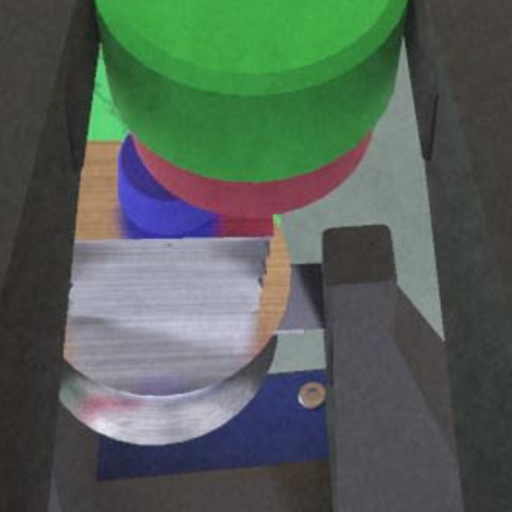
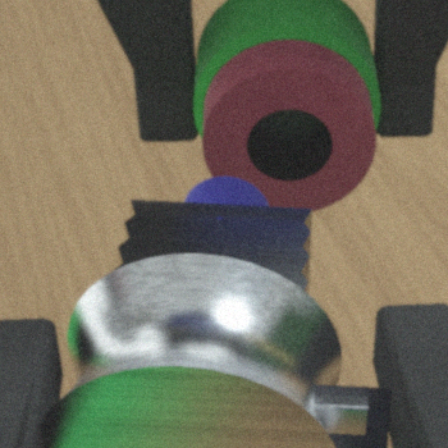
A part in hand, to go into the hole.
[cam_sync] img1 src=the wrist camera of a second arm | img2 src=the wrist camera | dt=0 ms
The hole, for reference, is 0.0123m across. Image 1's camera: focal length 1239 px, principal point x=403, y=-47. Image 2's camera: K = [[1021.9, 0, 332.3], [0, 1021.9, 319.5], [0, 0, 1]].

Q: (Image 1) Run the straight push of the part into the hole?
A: Not yet. Swing the part's tail end 5 degrees right, pivoting on its leading end. Move the part 0.9 cm right and 0.2 cm to the near side. Then slide it straight in.
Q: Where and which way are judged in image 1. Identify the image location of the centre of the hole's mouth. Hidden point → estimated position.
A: x=254, y=107
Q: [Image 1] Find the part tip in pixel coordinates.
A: x=172, y=156
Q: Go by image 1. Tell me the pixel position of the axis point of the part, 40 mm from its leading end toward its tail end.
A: x=162, y=314
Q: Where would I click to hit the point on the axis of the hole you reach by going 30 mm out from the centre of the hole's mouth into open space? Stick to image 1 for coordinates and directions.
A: x=254, y=247
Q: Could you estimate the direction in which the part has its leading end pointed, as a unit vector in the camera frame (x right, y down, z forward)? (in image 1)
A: [0.17, -0.65, -0.74]
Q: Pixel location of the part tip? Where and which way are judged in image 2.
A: x=227, y=209
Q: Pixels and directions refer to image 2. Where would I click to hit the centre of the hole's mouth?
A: x=289, y=146
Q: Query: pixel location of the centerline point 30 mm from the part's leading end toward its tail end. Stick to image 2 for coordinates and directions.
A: x=203, y=373
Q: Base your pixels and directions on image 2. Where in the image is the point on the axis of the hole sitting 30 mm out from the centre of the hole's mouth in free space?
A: x=298, y=288
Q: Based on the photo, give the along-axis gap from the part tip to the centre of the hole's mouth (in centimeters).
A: 1.2 cm
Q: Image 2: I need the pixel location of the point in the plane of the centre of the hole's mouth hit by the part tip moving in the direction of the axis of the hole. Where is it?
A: x=228, y=157
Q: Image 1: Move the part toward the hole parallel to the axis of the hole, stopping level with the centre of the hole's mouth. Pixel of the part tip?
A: x=166, y=94
